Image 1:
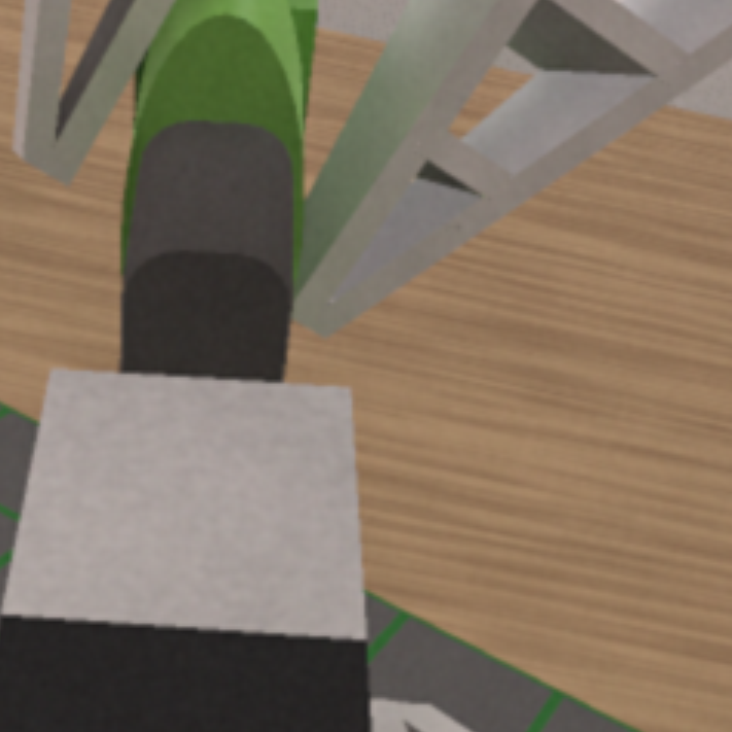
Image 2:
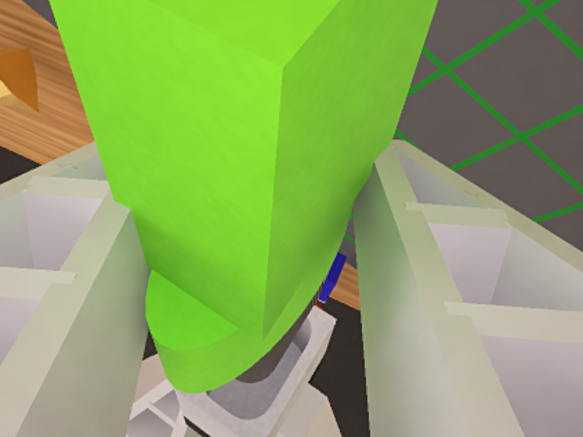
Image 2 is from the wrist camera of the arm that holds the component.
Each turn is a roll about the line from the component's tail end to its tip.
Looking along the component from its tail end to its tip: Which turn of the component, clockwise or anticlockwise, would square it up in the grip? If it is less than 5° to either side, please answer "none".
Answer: anticlockwise
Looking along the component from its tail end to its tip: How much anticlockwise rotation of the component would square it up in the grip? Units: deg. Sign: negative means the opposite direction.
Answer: +29.5
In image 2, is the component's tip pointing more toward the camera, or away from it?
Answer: away
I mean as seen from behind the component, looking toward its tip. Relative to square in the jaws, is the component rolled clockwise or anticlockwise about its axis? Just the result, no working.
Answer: clockwise
